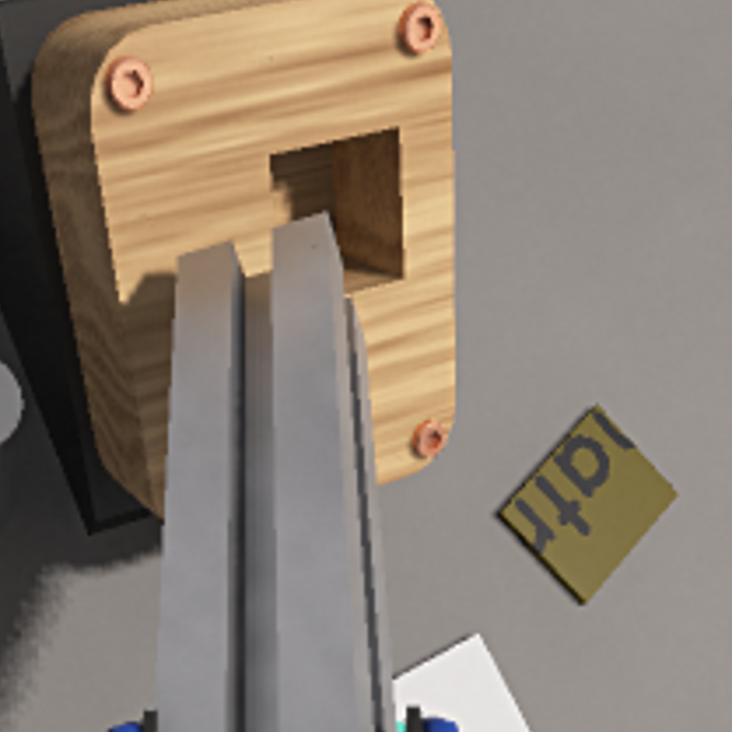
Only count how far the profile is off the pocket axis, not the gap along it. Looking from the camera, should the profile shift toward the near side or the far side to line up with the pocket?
Far side
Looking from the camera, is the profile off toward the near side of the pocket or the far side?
Near side
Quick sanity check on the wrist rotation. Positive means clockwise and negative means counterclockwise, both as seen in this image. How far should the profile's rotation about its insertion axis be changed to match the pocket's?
16.5°
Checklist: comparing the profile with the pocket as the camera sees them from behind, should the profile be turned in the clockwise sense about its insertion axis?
Yes
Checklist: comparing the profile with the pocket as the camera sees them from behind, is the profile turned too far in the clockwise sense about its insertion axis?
No
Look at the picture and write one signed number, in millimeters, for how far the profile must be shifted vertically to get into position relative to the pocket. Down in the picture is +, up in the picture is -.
-12.6 mm
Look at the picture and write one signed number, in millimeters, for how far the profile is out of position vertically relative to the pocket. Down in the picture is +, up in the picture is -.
+12.6 mm
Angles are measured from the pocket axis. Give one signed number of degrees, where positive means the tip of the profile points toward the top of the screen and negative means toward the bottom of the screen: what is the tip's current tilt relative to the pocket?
30.0
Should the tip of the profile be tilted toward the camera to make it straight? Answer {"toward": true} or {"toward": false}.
{"toward": true}
